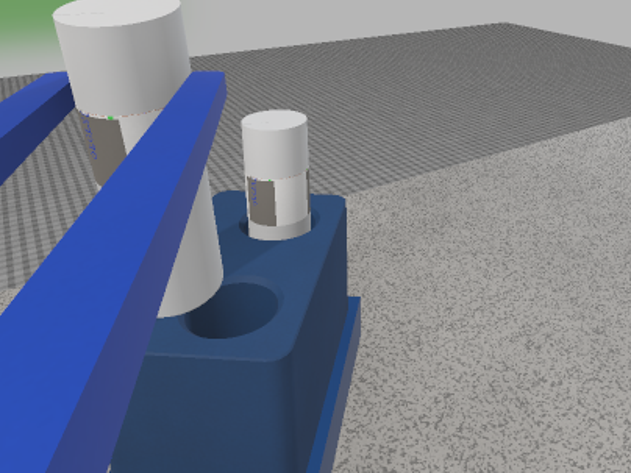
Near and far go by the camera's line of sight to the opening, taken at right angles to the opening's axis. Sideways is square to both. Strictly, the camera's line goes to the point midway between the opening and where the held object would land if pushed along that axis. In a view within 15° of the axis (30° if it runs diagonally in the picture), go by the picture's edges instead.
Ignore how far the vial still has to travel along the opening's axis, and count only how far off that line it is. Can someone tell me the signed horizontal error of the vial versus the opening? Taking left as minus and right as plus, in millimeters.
-11.6 mm

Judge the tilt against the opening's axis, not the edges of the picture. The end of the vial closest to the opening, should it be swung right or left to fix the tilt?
It should be swung left.

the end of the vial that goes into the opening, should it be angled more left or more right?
left

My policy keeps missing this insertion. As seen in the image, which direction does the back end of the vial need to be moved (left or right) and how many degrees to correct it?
Right, 3.3 degrees

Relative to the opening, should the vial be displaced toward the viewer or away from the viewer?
Away from the viewer

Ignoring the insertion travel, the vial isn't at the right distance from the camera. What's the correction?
Move it farther from the camera.

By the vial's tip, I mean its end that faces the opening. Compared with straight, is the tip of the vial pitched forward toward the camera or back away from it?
The tip is pitched back away from the camera.

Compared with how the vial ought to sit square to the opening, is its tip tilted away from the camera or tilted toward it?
Away from the camera
